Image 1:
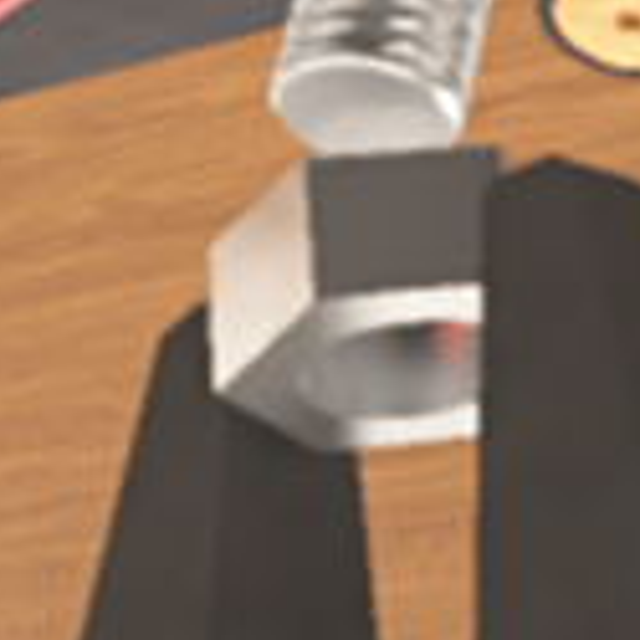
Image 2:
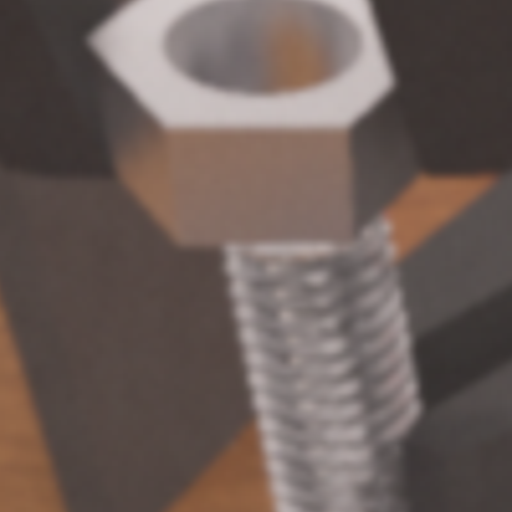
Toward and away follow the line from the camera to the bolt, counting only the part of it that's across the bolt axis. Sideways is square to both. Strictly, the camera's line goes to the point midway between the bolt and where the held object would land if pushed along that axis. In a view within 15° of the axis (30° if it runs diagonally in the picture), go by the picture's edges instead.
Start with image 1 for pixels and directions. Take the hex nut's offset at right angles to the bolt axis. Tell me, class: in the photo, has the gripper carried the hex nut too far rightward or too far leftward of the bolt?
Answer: It has carried it too far rightward.

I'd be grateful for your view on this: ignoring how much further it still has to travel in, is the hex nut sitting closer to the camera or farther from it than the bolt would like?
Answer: farther

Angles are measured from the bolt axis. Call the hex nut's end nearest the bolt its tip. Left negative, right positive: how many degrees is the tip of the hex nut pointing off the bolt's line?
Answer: -15°

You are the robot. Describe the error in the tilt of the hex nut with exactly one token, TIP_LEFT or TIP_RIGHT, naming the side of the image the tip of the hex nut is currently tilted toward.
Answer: TIP_LEFT

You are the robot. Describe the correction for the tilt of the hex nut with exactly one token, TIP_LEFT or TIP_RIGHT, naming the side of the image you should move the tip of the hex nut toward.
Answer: TIP_RIGHT
